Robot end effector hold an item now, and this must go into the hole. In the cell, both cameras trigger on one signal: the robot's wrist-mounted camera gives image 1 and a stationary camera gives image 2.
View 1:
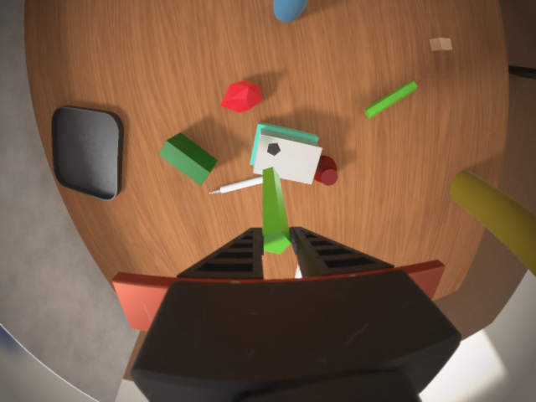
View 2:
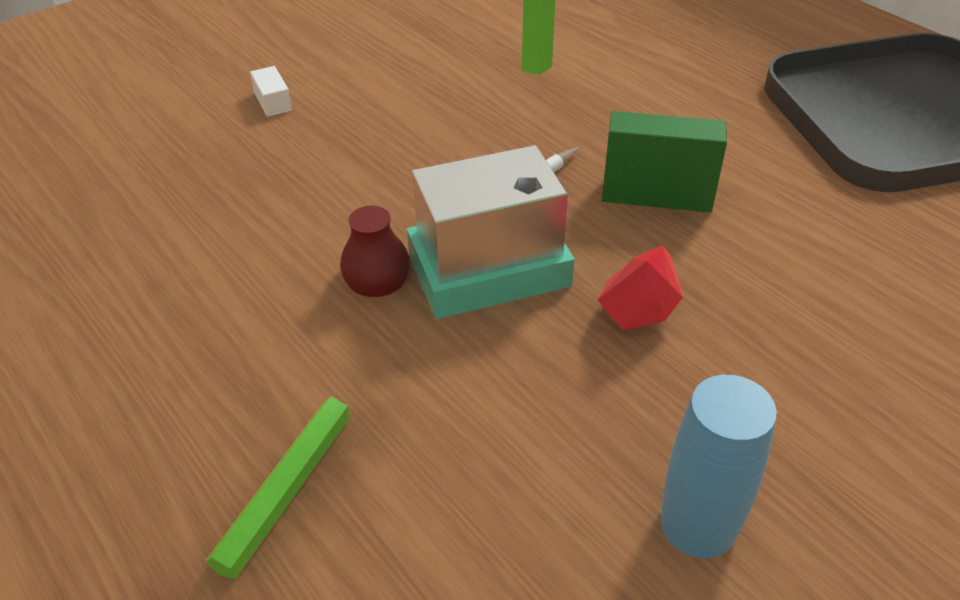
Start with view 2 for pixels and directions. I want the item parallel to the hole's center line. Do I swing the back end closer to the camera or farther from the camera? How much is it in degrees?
0.0 degrees

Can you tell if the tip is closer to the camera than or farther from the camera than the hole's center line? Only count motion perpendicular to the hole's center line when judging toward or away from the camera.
farther

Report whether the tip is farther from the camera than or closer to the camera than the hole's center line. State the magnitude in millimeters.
farther, 8.9 mm

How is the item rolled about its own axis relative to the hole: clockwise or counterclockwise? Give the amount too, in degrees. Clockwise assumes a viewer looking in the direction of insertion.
counterclockwise, 11.4 degrees

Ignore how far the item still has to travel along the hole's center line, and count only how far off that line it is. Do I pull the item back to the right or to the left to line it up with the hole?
left

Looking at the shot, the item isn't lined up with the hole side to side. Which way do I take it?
Left

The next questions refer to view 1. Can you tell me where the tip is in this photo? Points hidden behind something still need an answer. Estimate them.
(269, 174)

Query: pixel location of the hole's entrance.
(273, 149)

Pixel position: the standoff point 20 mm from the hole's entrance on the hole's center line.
(274, 153)

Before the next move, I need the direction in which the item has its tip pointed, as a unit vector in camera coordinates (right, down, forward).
[0.00, -0.43, 0.90]

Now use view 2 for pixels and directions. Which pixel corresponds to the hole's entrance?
(527, 185)

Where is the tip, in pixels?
(535, 67)

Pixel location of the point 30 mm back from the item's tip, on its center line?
(537, 10)

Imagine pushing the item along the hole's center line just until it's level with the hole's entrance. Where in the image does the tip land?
(531, 175)

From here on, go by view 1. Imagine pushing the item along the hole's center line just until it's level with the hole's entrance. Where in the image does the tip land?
(268, 154)

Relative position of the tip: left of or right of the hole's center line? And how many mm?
left, 7.4 mm

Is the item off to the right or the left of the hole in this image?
The left
